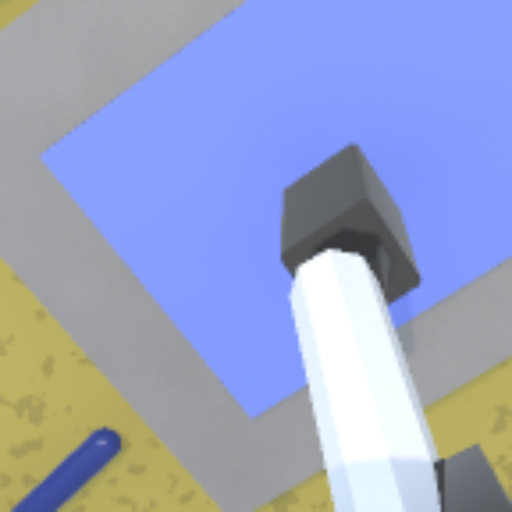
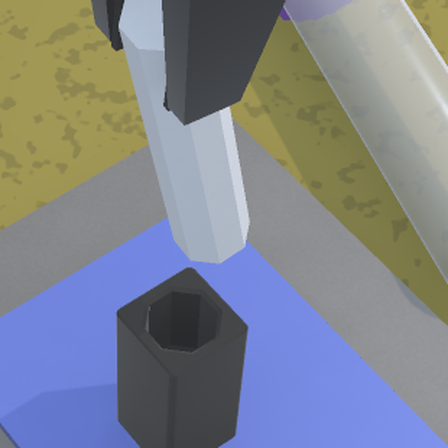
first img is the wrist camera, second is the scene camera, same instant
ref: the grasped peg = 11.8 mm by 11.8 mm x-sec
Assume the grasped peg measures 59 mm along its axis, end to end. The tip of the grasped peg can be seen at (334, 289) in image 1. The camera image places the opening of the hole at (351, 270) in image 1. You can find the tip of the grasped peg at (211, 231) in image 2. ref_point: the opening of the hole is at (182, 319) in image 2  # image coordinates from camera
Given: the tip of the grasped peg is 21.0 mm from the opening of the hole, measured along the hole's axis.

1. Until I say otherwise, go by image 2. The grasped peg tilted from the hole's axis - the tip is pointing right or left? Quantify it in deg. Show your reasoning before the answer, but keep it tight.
Tip at (211, 231)
30 mm back along its center line: (190, 132)
If it were straight, that would be at (220, 112)
The difference has a component of 29.0 px left
At about 6.71 px/mm, that's 29.0 / 6.71 = 4.3 mm
Its rear end leans asin(4.3 / 30) = 8° that way, so its tip points right
=> 8° right

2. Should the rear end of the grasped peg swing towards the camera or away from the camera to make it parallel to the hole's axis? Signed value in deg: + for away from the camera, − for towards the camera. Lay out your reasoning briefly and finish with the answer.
If it were straight, the grasped peg would be seen about 37° from end-on
It's seen about 30° from end-on
Its rear end leans 37 - 30 = 7° towards the camera, so its tip points away from the camera
=> +7

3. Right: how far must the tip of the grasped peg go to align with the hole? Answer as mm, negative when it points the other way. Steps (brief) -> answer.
Tip at (211, 231), hole at (182, 319)
Gap along the axis ≈ 21.0 mm
Pushed straight in, it lands at (206, 301)
Its miss has a component of 23.2 px right
Scale that way ≈ 5.71 px/mm
Offset = 23.2 / 5.71 = 4.1 mm
=> -4.1

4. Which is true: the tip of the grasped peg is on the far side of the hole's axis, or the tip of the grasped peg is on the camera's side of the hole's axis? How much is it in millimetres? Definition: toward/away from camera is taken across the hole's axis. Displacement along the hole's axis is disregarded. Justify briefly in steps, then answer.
Image 2: tip at (211, 231), hole at (182, 319)
Image 1: tip at (334, 289), hole at (351, 270)
Let g be the gap along the axis, d the offset away from image 2's camera, and s the offset to the right in image 2
s ≈ 4.1 mm
In image 2 it looks 14.9 mm out along the axis: 0.55 g + 0.83 d - 0.01 s = 14.9
In image 1 it looks -2.8 mm across the axis (right is positive): -0.97 d + 0.26 s = -2.8
Solving: g = 21.2 mm, d = 4.0 mm
=> 4.0 mm to the far side
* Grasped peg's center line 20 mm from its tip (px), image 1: (355, 366)
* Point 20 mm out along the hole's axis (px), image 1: (358, 316)
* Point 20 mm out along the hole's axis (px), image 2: (185, 252)
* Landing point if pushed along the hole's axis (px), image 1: (329, 243)

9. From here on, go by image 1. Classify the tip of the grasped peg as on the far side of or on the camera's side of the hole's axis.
Camera's side

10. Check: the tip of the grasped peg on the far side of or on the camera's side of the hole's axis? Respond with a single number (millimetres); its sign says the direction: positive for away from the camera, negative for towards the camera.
-4.9
